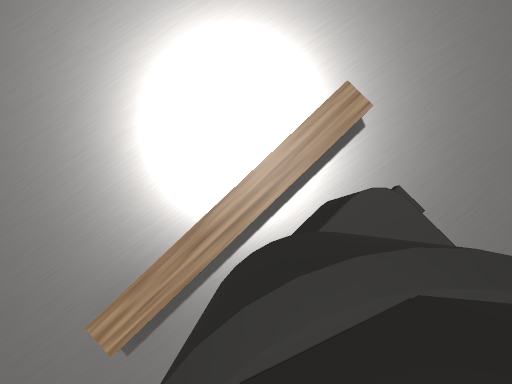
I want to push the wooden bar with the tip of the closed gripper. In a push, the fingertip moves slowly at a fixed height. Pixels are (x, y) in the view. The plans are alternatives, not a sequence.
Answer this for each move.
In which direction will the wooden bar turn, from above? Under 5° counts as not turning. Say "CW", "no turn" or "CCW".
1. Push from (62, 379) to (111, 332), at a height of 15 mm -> no turn
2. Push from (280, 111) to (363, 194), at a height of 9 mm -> CW
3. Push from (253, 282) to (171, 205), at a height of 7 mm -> CW
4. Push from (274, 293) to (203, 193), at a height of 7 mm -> CW
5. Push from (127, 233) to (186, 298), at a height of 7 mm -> CCW
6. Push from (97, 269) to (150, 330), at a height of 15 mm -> CCW
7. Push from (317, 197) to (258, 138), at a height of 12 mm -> CCW
